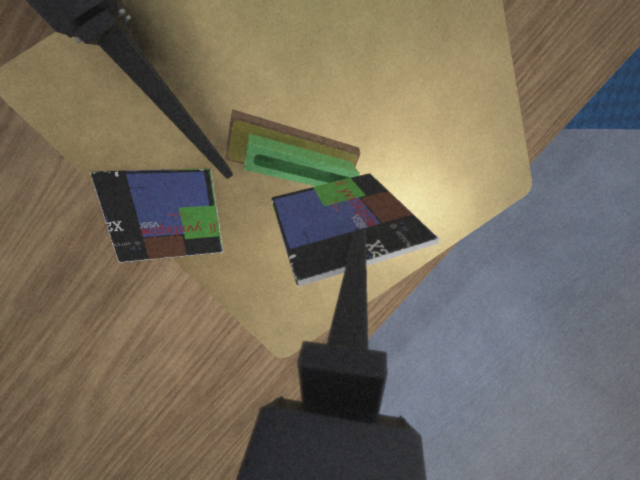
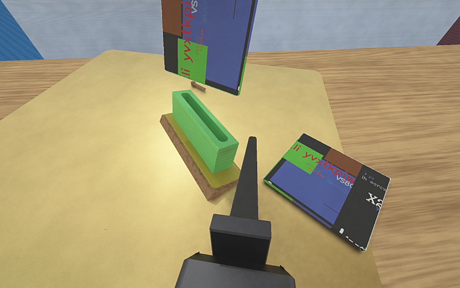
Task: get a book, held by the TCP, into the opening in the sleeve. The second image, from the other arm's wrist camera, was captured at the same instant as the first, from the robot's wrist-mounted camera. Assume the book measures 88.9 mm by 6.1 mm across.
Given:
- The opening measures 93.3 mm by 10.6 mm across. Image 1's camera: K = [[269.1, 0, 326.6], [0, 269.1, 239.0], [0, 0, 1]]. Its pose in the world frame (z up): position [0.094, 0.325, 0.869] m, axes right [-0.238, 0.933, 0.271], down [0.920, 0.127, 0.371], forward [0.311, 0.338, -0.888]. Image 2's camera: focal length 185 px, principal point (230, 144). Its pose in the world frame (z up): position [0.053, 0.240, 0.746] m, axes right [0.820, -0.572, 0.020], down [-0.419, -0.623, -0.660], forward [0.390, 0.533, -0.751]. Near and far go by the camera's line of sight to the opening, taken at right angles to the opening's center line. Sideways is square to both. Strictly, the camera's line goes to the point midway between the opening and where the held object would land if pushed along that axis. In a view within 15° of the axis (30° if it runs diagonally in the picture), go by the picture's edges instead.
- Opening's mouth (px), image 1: (305, 171)
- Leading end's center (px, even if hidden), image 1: (322, 187)
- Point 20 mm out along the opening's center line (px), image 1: (308, 179)
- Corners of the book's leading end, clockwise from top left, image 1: (272, 197), (368, 173), (368, 177), (273, 201)
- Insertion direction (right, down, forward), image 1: [-0.21, -0.56, 0.80]
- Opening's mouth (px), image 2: (201, 114)
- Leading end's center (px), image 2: (199, 82)
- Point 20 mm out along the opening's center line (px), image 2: (203, 97)
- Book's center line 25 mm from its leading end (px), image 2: (201, 55)
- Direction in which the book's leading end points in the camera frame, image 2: [-0.15, 0.80, 0.58]
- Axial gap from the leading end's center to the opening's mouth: 31 mm
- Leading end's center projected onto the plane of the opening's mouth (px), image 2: (197, 108)
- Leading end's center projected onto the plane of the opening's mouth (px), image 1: (316, 174)
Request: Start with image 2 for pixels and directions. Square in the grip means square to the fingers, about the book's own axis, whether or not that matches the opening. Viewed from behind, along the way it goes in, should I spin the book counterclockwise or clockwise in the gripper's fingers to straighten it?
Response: clockwise
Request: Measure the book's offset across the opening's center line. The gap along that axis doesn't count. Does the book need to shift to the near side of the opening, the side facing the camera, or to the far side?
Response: near
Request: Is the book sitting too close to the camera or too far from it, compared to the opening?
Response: Too far
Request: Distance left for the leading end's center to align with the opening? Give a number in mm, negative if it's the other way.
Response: -6
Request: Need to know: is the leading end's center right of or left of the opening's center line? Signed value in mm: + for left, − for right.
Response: 6
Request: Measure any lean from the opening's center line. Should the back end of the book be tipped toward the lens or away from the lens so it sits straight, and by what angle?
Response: Toward the lens, 6°
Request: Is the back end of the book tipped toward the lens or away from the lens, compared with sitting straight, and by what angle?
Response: Away from the lens, 6°
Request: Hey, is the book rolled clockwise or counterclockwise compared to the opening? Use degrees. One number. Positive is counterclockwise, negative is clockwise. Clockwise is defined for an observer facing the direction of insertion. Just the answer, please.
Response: 26
